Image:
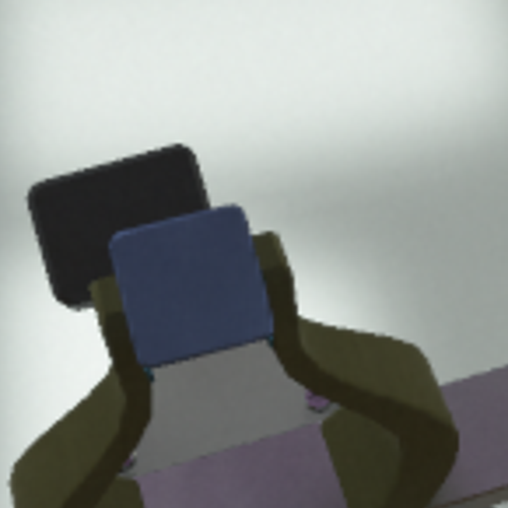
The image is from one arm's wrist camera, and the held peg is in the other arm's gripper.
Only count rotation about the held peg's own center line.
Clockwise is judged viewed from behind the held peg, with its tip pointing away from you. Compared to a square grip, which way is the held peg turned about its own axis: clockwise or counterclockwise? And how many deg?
1.7 degrees counterclockwise
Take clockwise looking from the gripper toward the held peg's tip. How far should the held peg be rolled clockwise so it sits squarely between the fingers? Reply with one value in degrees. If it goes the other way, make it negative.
1.7
